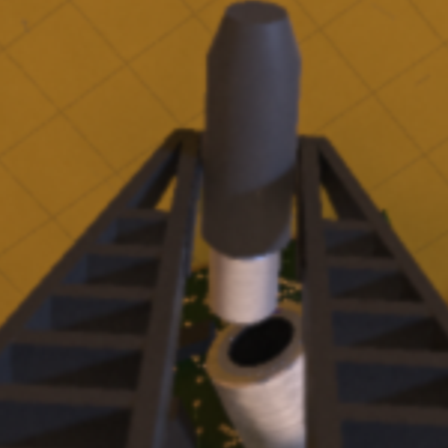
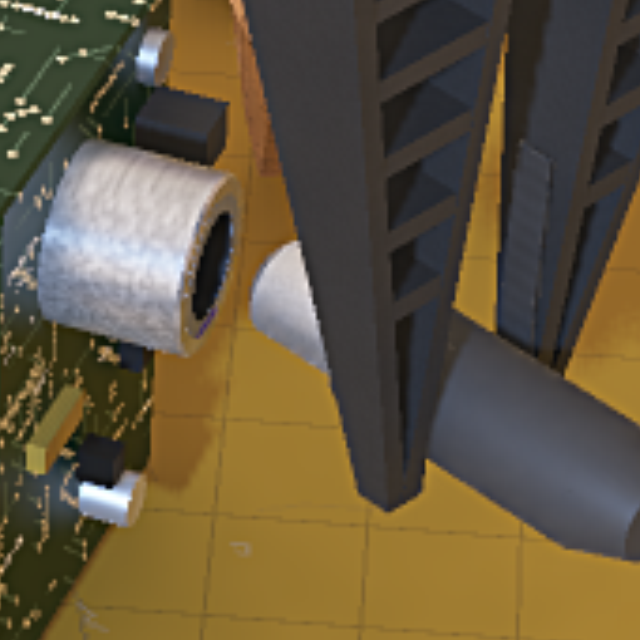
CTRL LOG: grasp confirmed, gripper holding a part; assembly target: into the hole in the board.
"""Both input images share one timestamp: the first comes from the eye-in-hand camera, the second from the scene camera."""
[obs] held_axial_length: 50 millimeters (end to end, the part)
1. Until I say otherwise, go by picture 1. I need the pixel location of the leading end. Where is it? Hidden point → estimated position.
(241, 309)
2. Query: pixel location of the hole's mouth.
(261, 341)
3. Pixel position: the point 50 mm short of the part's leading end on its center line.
(256, 14)
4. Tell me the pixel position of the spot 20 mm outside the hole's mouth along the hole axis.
(213, 239)
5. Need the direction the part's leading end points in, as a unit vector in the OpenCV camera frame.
[-0.04, 0.95, 0.30]
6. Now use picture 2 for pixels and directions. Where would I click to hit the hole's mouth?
(212, 266)
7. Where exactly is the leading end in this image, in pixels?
(276, 278)
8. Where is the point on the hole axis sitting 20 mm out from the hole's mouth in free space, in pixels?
(400, 315)
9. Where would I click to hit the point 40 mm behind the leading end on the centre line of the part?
(574, 469)
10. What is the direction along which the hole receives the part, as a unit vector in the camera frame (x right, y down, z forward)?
[-0.95, -0.25, 0.21]
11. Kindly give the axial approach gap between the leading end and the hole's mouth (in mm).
6.6 mm
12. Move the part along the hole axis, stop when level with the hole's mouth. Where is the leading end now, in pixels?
(214, 262)
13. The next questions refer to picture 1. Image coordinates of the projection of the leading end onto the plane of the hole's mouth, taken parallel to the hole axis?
(257, 343)
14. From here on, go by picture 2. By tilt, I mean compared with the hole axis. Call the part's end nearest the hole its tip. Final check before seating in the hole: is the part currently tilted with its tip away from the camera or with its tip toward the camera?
It is tilted with its tip 19° away from the camera.
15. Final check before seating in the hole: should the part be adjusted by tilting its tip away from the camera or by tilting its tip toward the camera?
It should be adjusted by tilting its tip 19° toward the camera.
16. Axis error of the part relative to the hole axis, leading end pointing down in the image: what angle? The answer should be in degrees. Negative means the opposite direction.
-15
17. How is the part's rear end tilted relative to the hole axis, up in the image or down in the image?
down
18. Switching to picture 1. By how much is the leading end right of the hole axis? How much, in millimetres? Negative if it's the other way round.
-0.6
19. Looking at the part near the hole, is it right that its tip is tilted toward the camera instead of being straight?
No
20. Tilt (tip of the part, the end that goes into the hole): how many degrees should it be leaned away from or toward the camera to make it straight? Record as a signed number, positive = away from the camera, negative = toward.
-7°
